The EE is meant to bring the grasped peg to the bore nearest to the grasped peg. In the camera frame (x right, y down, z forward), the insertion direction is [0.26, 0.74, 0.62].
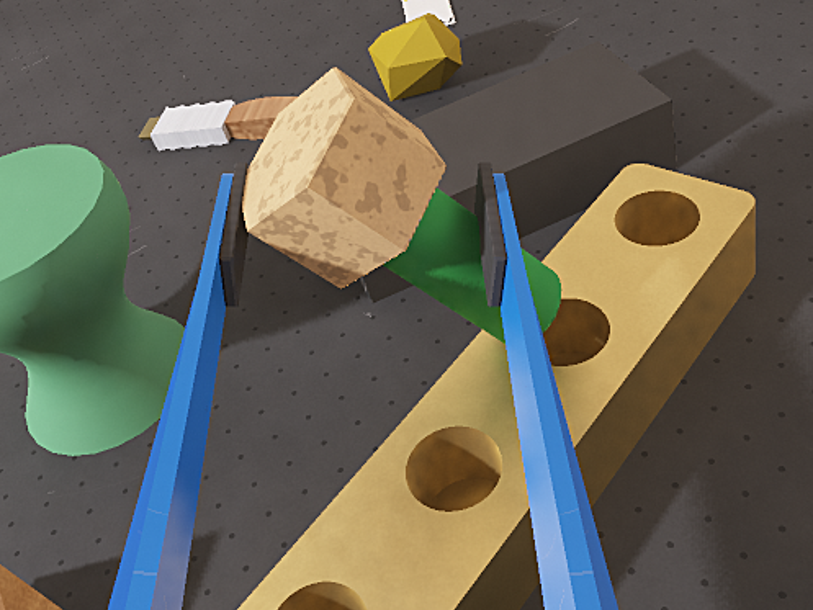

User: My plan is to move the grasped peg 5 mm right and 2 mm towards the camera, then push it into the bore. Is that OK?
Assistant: No. Tilt the grasped peg's upper end 33.7 degrees right, pivoting on its leading end. Then make that move, and guide it straight in.
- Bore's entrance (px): (564, 331)
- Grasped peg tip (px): (534, 310)
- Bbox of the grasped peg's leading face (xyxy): [509, 281, 560, 341]
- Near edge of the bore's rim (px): (571, 365)
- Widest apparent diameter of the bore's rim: 91 px
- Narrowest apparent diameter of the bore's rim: 68 px
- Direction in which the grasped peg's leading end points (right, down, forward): [0.75, 0.51, 0.42]
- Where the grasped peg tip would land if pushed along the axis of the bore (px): (537, 326)
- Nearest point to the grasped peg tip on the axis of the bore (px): (561, 315)
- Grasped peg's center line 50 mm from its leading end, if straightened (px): (490, 113)
